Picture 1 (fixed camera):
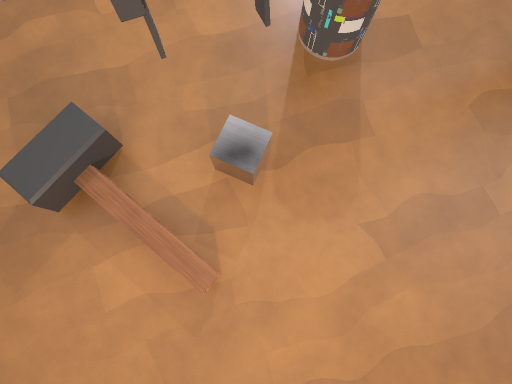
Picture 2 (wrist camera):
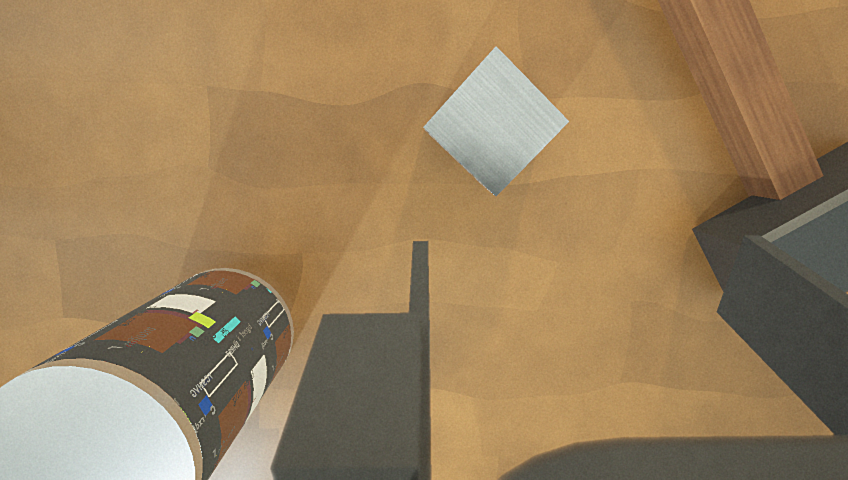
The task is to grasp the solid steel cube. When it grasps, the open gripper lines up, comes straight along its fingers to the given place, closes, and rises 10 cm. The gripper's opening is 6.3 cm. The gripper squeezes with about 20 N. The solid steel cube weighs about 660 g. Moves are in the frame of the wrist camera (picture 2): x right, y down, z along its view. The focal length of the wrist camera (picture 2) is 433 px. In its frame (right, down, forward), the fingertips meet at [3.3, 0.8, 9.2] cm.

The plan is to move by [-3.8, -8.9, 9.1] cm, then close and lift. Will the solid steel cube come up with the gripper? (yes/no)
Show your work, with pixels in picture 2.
Open fingertips: [336, 49] and [485, 45]
Their height above the table: 3.8 cm
Way in: a finger hits the solid steel cube at [492, 69].
Answer: no

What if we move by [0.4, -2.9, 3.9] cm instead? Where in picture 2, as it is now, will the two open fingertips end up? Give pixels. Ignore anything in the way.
[441, 172] and [651, 168]

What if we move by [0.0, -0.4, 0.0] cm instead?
[429, 258] and [727, 253]

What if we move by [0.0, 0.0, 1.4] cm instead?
[428, 273] and [686, 269]

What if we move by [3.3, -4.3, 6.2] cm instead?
[519, 142] and [698, 138]

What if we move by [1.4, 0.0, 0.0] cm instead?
[492, 278] and [791, 273]

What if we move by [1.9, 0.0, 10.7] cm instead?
[468, 257] and [605, 255]

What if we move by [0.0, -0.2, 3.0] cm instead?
[427, 261] and [652, 257]

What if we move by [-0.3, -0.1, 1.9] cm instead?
[414, 269] and [661, 265]
